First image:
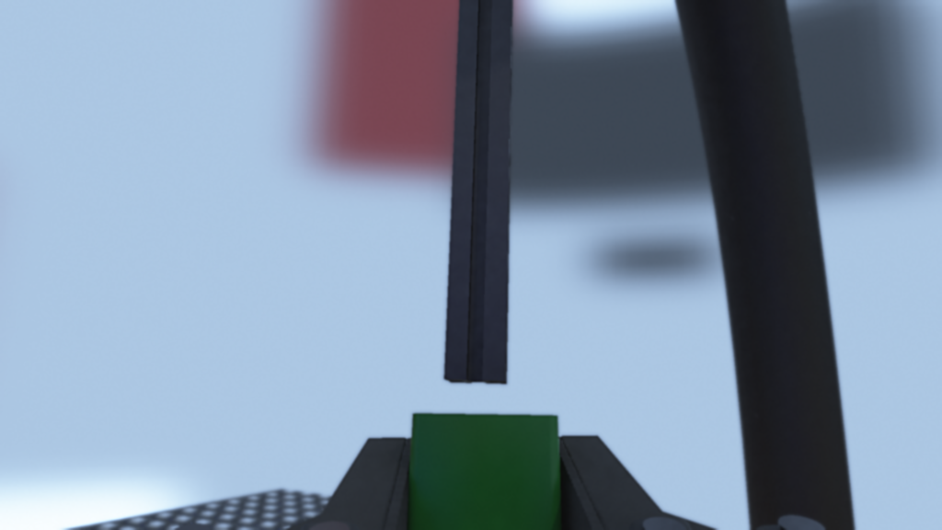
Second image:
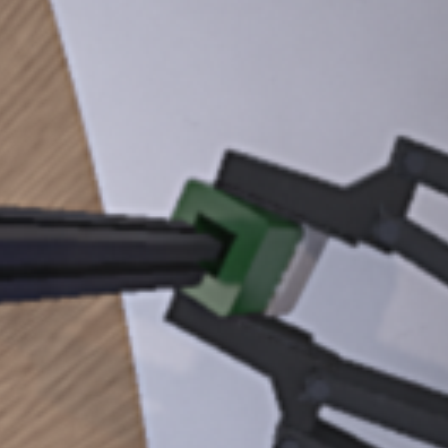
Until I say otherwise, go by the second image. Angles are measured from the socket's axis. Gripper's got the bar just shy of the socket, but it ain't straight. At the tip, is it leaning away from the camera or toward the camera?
Away

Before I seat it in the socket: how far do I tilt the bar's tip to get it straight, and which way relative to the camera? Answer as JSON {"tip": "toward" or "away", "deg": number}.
{"tip": "toward", "deg": 4}

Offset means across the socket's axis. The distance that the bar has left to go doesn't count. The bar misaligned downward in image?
Yes

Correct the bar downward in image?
No

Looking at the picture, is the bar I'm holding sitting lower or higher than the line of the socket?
lower
